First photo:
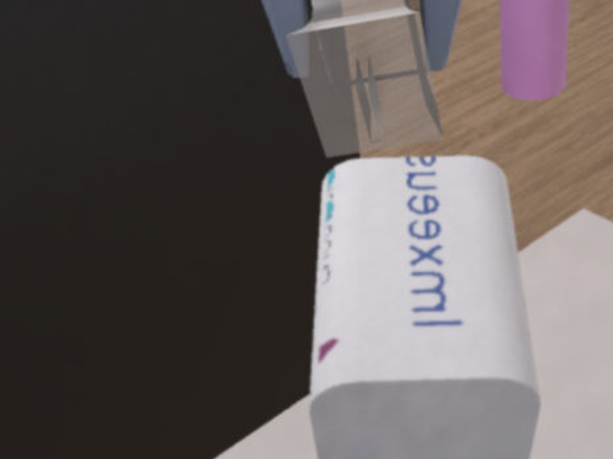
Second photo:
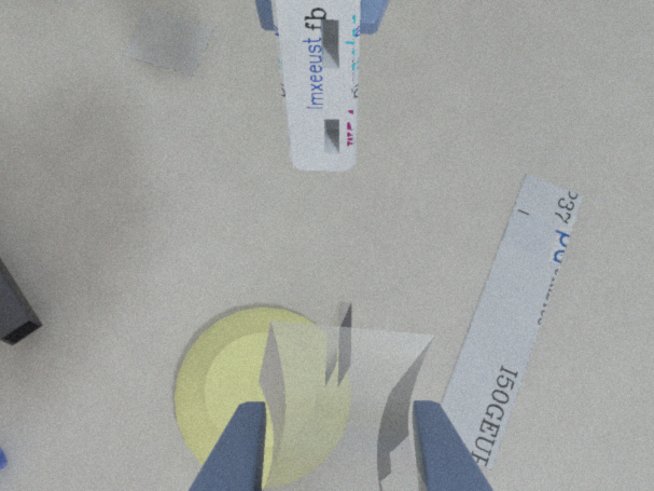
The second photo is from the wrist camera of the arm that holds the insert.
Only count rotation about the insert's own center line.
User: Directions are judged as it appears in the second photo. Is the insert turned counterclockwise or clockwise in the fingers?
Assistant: Clockwise
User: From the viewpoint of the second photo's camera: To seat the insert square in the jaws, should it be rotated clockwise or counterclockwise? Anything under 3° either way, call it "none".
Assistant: Counterclockwise
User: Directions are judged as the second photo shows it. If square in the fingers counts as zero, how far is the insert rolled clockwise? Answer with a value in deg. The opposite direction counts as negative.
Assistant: 9.6
